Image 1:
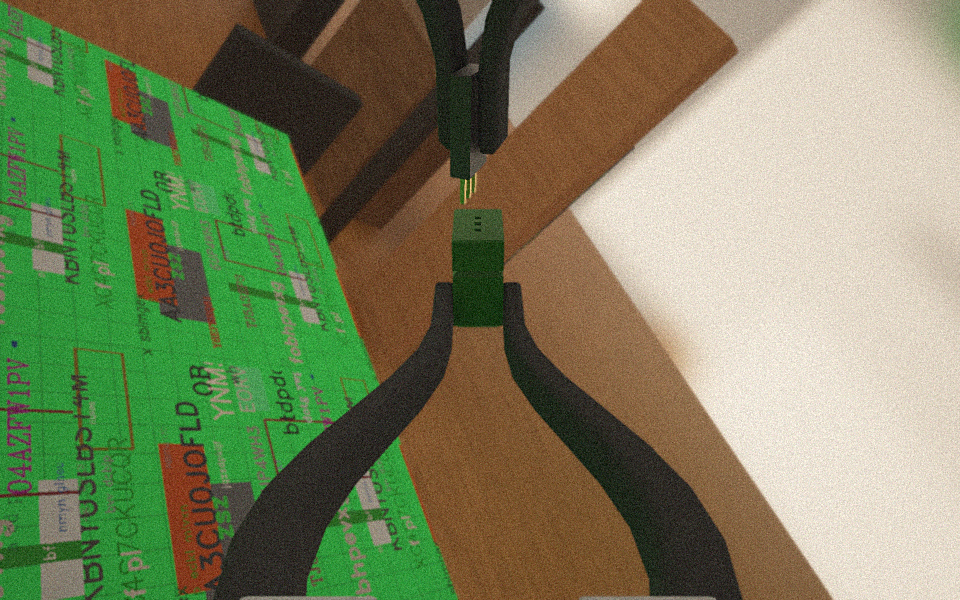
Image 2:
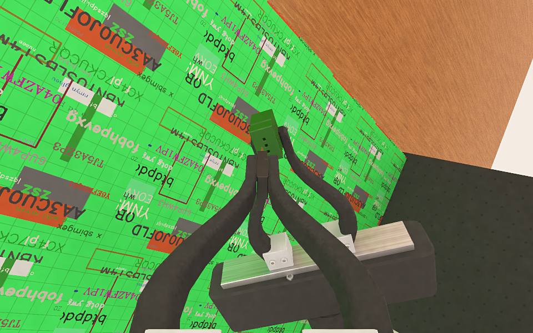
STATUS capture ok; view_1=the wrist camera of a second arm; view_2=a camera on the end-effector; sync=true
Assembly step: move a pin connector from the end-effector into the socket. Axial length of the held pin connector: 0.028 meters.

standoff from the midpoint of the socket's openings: 6.7 mm
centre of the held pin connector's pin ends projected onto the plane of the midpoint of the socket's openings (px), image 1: (468, 224)

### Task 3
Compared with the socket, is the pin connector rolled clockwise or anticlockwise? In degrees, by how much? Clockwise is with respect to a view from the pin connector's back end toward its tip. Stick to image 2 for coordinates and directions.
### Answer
clockwise, 18°

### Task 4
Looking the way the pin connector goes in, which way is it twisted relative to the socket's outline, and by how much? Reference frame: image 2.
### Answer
Clockwise, 18°

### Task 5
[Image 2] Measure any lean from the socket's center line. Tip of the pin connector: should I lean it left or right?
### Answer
Right.

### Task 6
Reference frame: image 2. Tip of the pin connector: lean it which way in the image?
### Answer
Right
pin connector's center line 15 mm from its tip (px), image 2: (262, 171)
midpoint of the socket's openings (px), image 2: (266, 145)
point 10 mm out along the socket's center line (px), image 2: (266, 155)

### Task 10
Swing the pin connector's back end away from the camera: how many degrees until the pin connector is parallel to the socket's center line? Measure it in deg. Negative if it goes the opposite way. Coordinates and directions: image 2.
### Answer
-1
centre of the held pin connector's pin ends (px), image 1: (468, 197)

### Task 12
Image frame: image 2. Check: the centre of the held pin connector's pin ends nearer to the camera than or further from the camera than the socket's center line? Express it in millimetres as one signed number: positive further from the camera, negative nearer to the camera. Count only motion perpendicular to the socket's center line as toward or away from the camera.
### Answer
+1.4

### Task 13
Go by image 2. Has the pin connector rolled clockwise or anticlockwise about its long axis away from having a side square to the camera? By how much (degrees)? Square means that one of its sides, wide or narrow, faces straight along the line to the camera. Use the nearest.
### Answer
clockwise, 1°
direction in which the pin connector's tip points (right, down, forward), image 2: [-0.02, -0.53, 0.85]
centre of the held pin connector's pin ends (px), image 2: (262, 154)
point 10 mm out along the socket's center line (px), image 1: (478, 182)
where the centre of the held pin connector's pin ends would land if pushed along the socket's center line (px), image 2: (262, 148)
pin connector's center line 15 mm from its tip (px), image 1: (469, 131)
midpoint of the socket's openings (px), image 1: (478, 223)
